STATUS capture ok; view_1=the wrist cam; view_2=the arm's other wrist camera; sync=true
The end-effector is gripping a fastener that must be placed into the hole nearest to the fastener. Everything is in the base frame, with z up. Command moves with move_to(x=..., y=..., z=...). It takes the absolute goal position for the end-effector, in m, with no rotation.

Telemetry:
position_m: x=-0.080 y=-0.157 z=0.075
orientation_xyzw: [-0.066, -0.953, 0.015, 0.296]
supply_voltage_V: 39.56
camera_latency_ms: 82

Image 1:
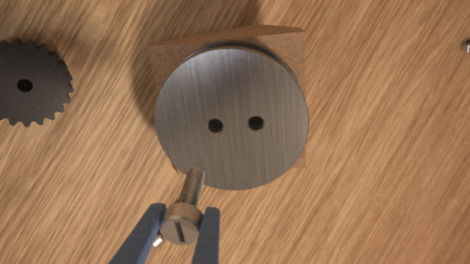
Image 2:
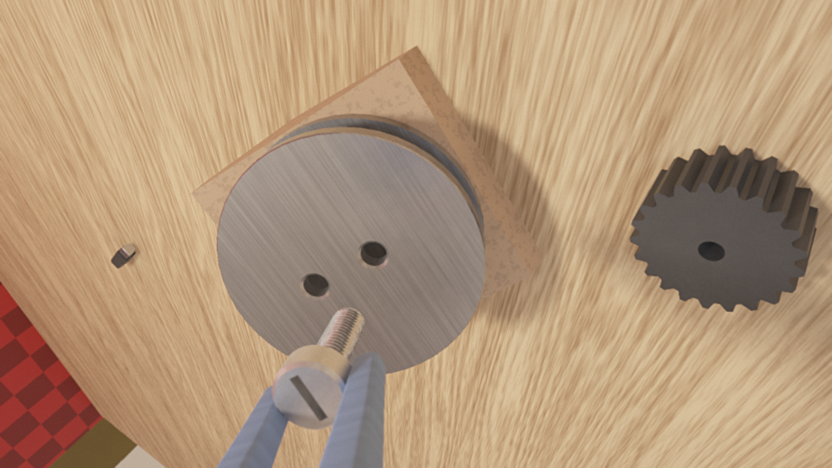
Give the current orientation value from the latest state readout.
[-0.066, -0.953, 0.015, 0.296]
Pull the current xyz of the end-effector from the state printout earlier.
x=-0.080 y=-0.157 z=0.075
